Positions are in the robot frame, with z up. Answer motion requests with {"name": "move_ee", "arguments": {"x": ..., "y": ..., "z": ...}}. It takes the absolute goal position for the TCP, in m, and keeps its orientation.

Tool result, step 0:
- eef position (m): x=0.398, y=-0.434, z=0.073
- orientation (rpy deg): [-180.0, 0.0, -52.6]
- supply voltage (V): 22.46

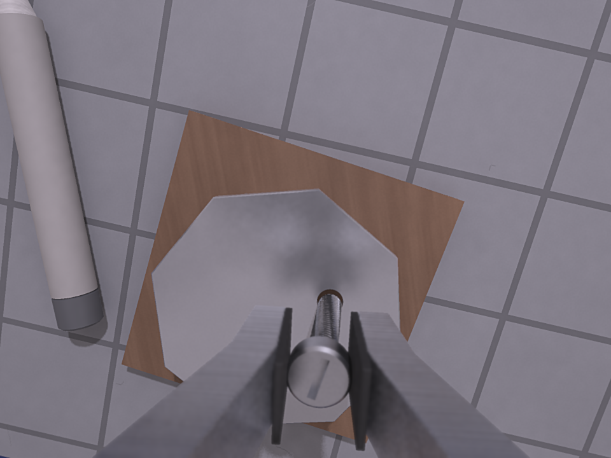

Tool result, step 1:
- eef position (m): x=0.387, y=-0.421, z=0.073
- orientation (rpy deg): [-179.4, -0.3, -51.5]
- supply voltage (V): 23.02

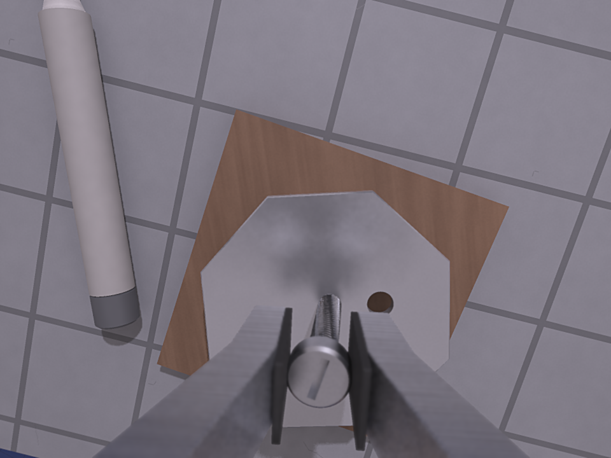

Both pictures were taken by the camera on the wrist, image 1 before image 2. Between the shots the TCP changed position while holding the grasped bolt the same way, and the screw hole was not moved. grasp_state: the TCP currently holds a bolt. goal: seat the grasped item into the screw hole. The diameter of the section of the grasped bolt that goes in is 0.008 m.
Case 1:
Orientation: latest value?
[-179.4, -0.3, -51.5]

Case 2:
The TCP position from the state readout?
x=0.387, y=-0.421, z=0.073

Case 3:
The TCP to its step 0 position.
{"name": "move_ee", "arguments": {"x": 0.398, "y": -0.434, "z": 0.073}}

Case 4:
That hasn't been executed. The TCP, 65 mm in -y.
{"name": "move_ee", "arguments": {"x": 0.387, "y": -0.486, "z": 0.073}}
